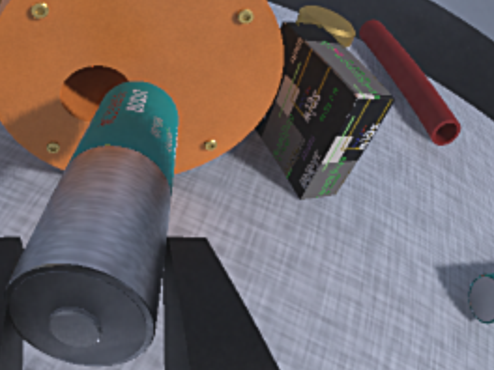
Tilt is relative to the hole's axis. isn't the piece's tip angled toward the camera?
no
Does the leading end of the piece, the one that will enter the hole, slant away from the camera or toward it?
away
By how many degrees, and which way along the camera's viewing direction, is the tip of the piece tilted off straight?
19° away from the camera
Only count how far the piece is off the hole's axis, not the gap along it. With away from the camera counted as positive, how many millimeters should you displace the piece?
4.4 mm
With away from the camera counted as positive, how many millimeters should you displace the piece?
4.4 mm
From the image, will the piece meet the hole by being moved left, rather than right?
Yes
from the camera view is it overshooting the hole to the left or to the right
to the right
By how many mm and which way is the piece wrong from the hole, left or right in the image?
10.8 mm right
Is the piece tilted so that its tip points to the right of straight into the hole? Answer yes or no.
yes
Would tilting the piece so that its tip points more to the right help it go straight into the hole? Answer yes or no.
no
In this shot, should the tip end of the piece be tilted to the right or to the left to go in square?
It should be tilted to the left.
